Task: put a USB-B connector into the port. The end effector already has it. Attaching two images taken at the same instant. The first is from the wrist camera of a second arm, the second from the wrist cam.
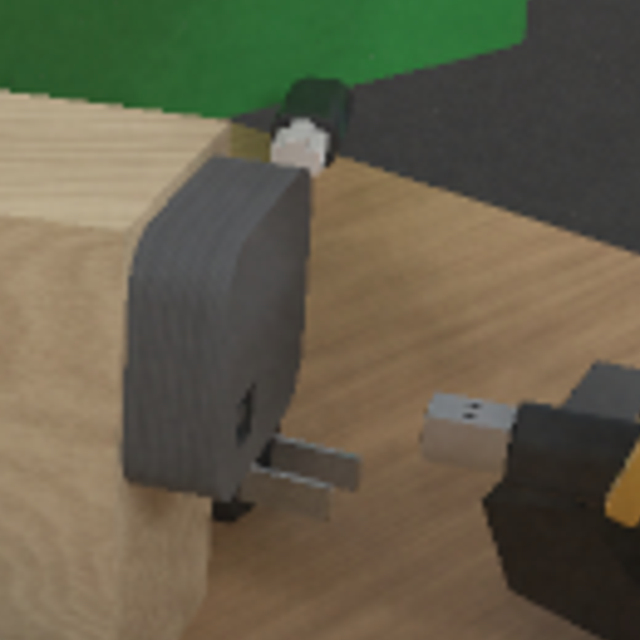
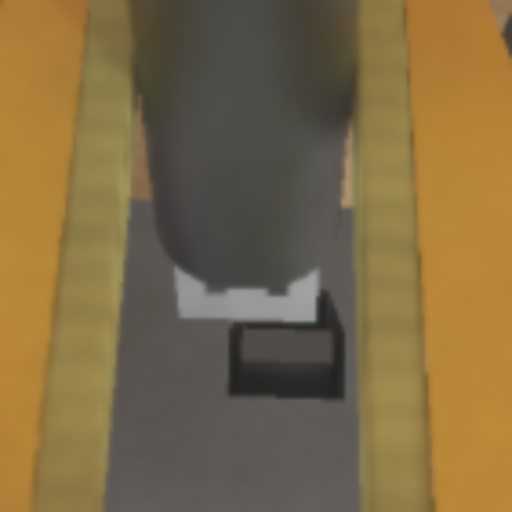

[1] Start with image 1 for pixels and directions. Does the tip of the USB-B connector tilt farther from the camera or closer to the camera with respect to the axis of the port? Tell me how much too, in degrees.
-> Closer, 1.3°

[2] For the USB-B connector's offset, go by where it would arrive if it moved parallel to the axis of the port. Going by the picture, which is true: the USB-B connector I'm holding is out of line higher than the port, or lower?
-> higher

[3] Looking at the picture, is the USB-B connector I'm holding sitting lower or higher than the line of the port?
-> higher

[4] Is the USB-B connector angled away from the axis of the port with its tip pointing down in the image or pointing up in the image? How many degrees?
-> Up, 1.3°

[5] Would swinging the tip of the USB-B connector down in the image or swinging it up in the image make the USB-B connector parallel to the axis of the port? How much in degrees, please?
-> Down, 1.3°

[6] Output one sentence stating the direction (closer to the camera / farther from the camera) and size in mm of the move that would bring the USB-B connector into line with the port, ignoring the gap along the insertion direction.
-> Move it 2 mm closer to the camera.

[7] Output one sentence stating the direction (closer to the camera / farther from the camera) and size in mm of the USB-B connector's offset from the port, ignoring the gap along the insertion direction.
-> The USB-B connector is 2 mm farther from the camera.
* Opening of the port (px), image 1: (245, 417)
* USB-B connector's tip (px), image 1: (426, 427)
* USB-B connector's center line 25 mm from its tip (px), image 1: (607, 461)
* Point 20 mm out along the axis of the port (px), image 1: (387, 441)
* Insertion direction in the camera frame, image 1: [-0.95, -0.15, 0.28]
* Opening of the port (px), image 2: (287, 342)
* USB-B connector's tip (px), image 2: (248, 259)
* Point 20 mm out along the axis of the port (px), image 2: (293, 255)
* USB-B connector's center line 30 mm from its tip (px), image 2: (245, 49)
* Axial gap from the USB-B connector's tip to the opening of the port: 25 mm
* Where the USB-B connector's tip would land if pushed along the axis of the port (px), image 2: (247, 366)
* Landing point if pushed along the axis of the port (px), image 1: (251, 398)
